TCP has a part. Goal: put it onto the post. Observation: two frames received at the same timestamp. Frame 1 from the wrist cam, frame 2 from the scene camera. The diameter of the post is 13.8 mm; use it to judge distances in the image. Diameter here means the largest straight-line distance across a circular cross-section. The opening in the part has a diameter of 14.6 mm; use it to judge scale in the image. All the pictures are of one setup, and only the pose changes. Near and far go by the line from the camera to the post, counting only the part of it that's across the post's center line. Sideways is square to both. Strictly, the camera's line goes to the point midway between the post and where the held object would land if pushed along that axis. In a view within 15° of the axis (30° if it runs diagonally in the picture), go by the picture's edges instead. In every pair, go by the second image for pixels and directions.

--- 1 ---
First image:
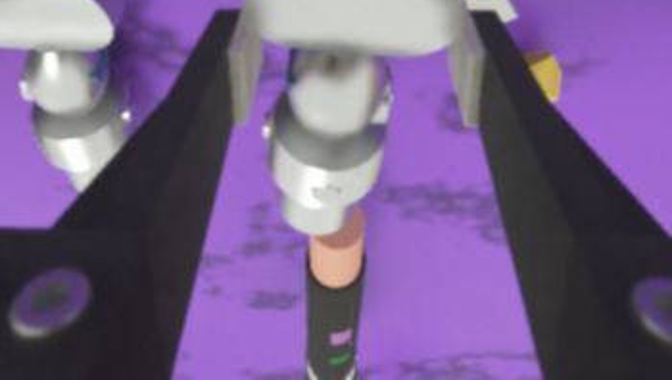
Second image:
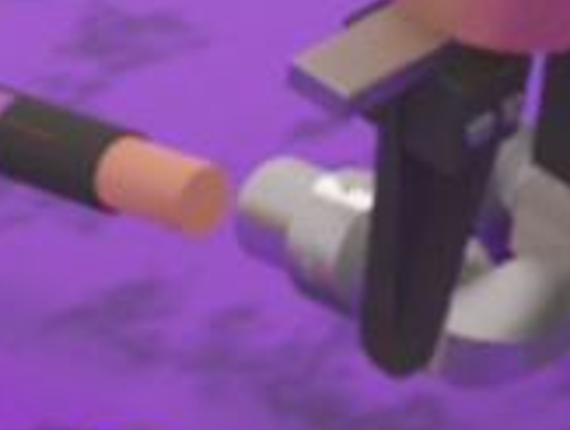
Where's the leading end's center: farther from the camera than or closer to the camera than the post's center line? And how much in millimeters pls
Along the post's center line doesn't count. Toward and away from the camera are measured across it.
Farther, 4.2 mm
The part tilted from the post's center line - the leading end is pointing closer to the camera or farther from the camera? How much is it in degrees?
Farther, 4°
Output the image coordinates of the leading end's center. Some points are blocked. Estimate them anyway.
(274, 208)
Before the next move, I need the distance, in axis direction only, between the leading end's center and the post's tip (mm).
13.4 mm

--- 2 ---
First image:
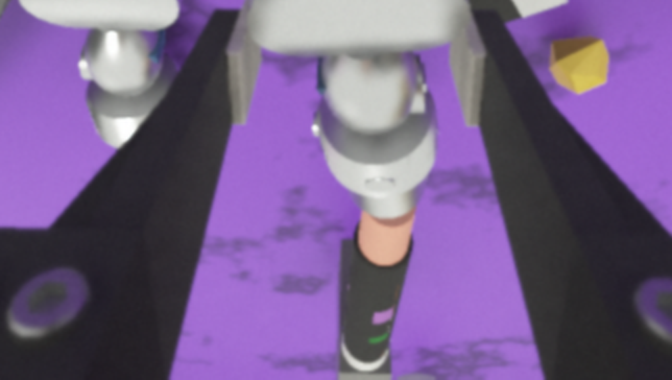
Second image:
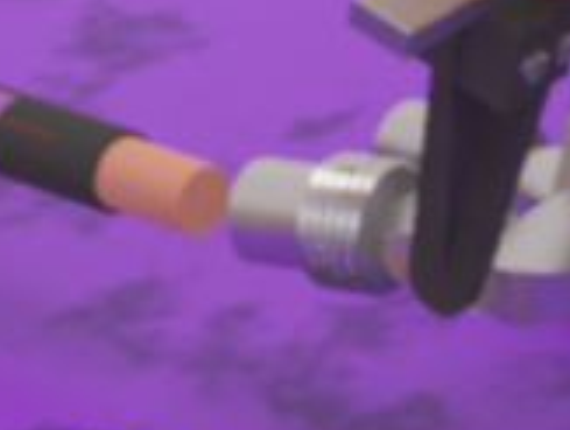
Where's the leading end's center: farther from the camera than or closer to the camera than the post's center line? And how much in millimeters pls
Farther, 1.4 mm
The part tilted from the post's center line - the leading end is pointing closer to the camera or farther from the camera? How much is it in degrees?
Closer, 5°
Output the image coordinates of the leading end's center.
(259, 210)
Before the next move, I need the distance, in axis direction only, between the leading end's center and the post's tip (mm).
12.5 mm

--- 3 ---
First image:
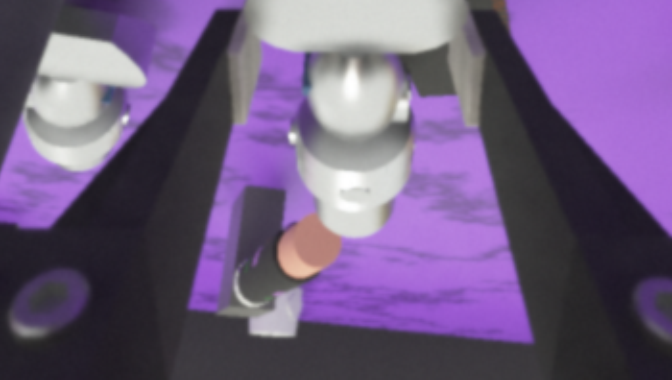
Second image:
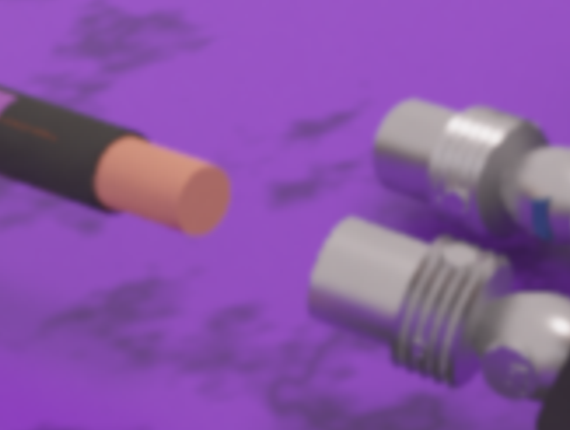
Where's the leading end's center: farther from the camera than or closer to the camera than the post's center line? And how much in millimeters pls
Farther, 2.6 mm
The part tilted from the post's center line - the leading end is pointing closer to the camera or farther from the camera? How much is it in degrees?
Closer, 22°
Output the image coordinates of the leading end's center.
(331, 267)
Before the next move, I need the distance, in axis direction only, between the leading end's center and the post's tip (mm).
33.0 mm
